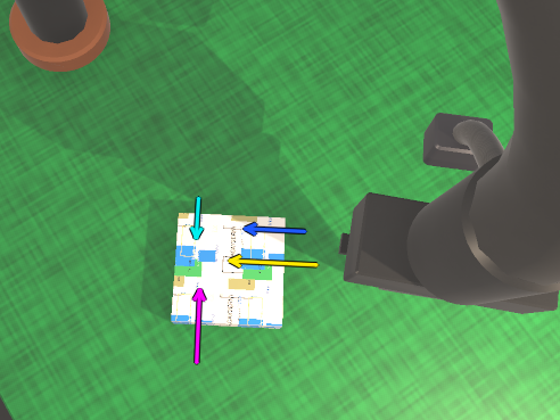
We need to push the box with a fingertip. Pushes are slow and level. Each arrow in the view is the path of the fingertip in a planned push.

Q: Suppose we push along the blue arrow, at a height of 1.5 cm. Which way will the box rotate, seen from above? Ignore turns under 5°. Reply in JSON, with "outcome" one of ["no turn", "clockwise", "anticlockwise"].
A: {"outcome": "anticlockwise"}
